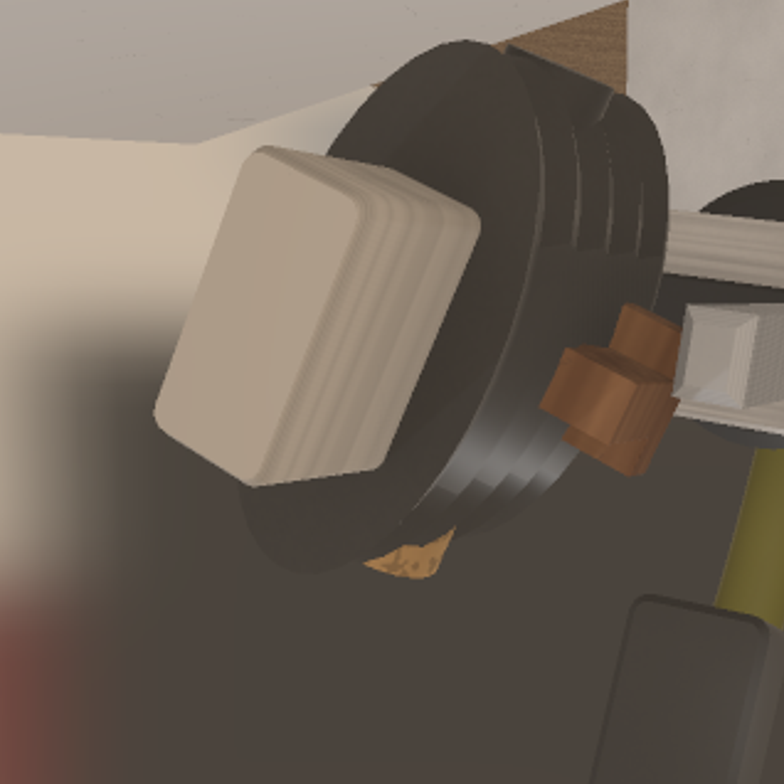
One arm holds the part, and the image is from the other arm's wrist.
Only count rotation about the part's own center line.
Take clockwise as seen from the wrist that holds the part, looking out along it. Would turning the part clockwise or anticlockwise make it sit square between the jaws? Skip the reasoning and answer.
Clockwise

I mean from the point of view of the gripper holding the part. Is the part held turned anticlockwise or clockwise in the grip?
Anticlockwise

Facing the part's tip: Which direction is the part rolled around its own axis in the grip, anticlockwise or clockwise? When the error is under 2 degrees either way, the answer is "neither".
Clockwise
